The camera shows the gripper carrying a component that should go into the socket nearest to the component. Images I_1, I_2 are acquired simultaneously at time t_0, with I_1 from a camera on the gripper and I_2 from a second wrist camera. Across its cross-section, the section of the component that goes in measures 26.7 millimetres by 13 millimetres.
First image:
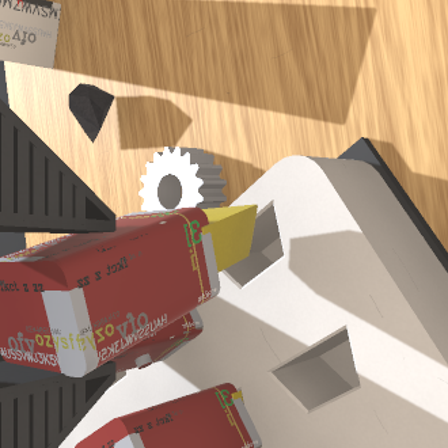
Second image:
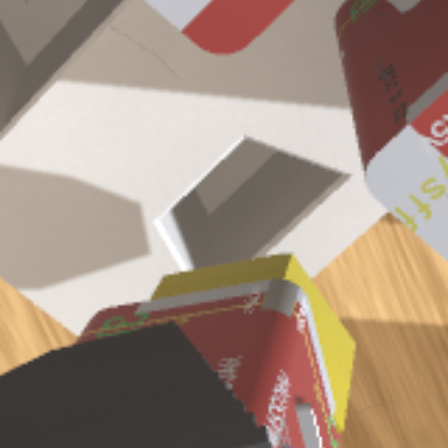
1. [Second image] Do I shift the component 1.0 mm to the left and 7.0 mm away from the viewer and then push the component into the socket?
No. That move goes the wrong way. Swing the component's back end 9° to the right and 11° away from the viewer, pivoting on its tip. Turn it 32° anticlockwise, as seen from its back end. Move the component 1.0 mm to the left and 7.0 mm toward the viewer. Then slide it straight in.
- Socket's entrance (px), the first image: (249, 251)
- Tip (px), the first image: (227, 227)
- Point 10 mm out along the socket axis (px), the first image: (226, 254)
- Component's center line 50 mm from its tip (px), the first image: (97, 286)
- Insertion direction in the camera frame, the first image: [0.74, -0.07, 0.66]
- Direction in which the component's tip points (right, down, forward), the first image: [0.65, -0.28, 0.71]
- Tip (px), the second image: (245, 296)
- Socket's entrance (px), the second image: (237, 212)
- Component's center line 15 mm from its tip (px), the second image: (227, 344)
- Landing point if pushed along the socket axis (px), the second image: (245, 256)
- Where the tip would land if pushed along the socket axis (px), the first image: (250, 226)

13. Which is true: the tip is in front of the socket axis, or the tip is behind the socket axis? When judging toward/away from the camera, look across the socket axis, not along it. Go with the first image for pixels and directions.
In front

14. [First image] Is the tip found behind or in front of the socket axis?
In front

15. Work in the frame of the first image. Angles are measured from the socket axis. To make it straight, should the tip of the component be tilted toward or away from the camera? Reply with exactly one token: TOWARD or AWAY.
TOWARD

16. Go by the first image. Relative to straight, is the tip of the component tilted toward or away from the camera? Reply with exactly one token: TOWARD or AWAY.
AWAY
